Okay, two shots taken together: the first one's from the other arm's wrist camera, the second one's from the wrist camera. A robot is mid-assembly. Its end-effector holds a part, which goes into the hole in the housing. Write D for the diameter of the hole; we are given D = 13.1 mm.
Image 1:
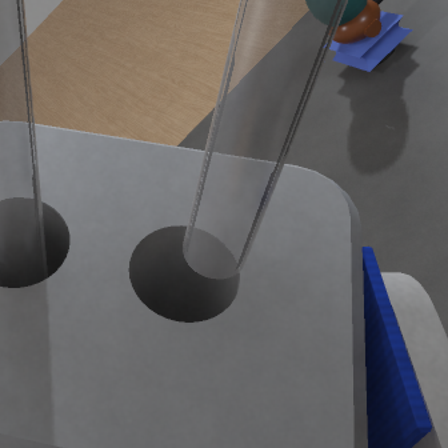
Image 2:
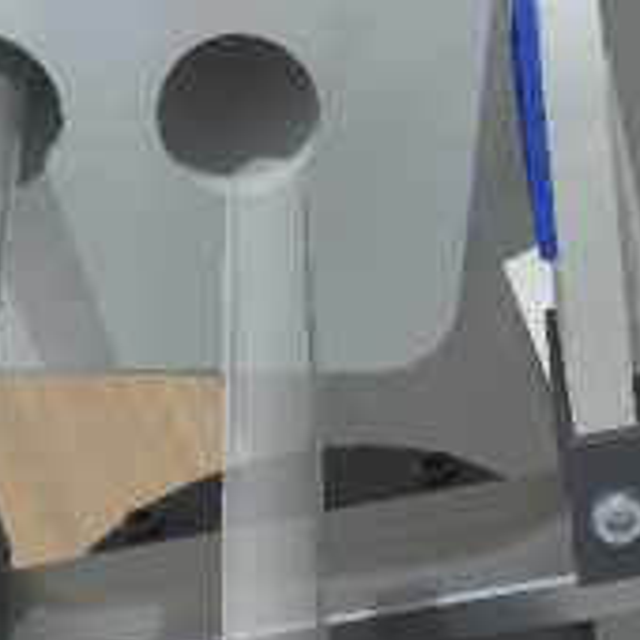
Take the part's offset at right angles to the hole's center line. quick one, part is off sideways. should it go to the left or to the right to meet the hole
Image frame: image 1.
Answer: to the left

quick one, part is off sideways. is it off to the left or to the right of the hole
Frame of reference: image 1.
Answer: to the right

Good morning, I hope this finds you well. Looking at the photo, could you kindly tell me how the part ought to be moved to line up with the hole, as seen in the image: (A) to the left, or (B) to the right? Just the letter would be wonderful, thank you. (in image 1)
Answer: A

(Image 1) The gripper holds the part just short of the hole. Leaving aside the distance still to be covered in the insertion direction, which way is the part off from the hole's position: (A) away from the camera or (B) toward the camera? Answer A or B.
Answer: B

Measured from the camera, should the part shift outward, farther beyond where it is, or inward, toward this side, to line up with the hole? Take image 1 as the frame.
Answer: Outward
